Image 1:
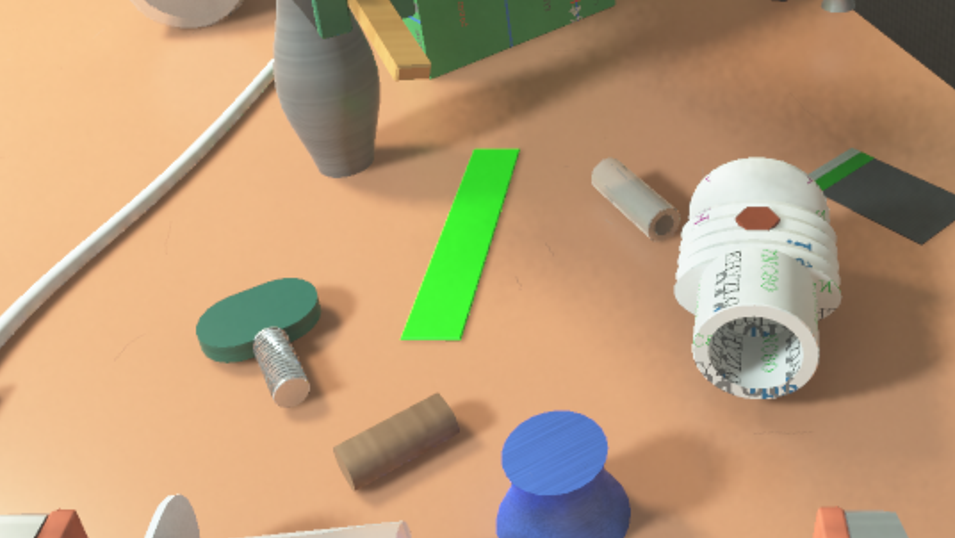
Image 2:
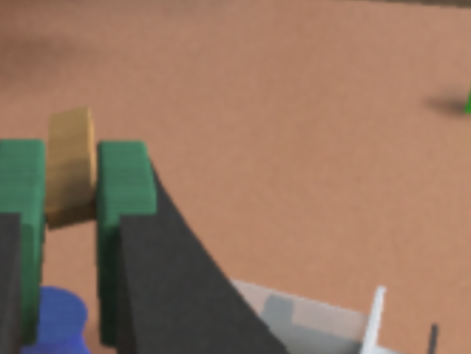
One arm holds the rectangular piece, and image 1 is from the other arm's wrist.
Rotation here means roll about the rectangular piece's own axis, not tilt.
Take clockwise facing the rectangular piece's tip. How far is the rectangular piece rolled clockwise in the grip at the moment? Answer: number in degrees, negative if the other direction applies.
+15
